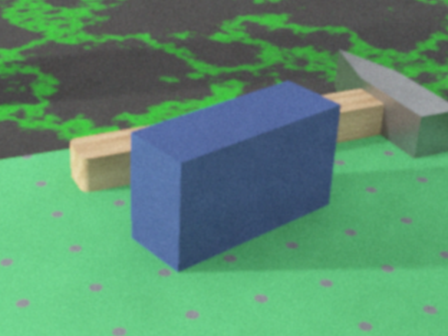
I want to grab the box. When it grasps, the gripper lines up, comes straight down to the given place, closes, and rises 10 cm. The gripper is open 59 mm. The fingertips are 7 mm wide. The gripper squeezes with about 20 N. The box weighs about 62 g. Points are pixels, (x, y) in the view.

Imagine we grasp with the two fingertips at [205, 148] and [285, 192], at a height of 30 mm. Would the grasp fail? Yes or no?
No
